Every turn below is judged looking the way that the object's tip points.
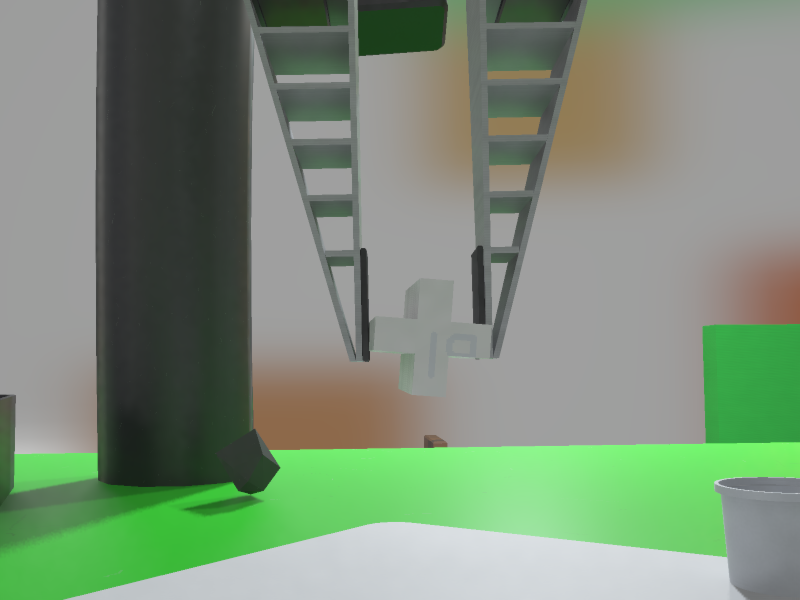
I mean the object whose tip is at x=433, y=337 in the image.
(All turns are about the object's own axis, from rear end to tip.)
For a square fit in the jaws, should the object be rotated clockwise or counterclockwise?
Clockwise
